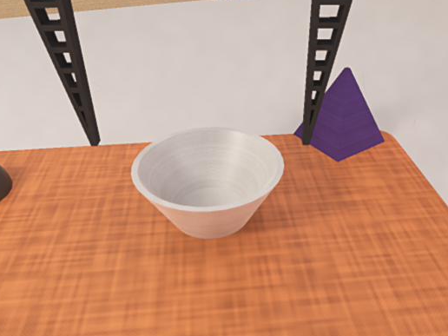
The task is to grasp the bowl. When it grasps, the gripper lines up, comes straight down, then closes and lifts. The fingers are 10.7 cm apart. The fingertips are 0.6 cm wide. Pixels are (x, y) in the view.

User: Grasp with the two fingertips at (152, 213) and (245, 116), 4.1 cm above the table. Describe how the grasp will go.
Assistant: The fingers miss it, and close on air.
